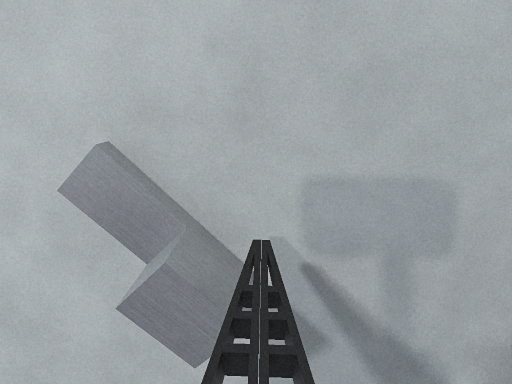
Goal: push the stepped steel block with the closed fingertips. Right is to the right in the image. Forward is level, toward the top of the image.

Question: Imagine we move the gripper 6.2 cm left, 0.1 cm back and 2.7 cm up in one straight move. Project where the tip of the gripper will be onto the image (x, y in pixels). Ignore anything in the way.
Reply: [99, 277]

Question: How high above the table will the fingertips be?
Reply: 5.0 cm

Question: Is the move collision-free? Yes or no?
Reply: No
